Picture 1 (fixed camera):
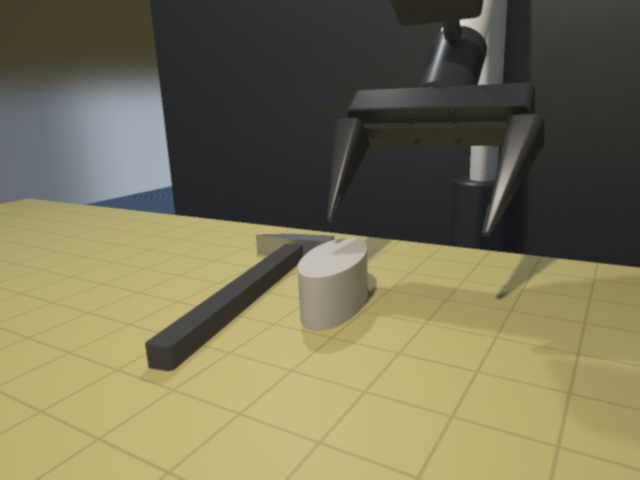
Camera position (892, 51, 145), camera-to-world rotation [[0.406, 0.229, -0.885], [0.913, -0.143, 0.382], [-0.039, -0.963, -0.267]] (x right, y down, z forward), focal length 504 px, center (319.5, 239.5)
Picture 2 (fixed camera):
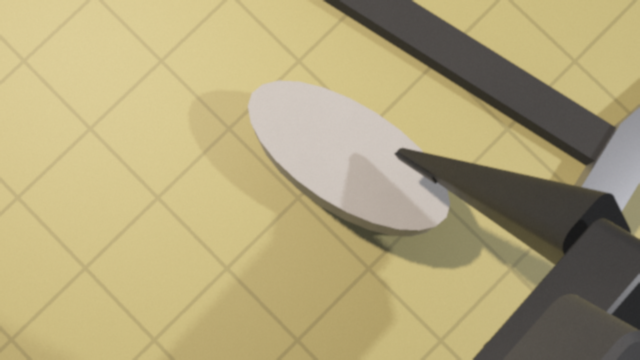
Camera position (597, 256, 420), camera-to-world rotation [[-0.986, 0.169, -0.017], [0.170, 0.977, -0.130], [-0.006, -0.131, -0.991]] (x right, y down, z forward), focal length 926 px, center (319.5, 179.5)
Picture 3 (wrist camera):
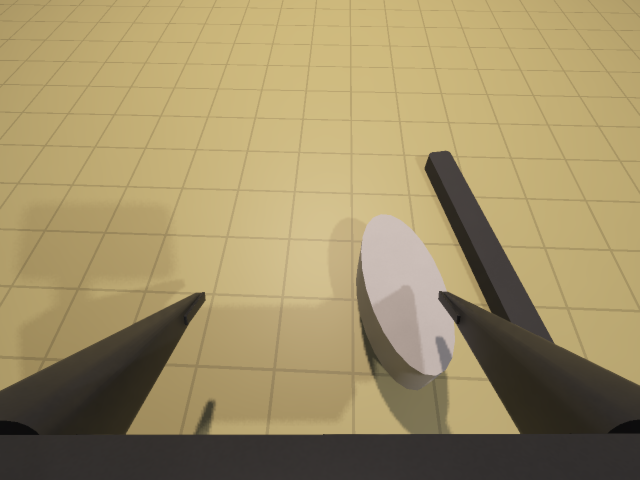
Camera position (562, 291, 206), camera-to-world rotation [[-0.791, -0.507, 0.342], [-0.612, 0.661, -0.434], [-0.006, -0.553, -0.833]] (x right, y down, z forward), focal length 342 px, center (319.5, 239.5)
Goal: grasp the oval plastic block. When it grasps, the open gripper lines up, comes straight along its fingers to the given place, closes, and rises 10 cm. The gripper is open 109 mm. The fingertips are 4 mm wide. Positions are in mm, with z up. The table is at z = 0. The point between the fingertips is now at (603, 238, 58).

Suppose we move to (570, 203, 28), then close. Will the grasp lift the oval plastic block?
Yes

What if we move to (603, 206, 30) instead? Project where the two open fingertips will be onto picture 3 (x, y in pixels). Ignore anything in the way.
(261, 275) and (450, 274)

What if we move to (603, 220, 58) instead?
(233, 268) and (455, 267)
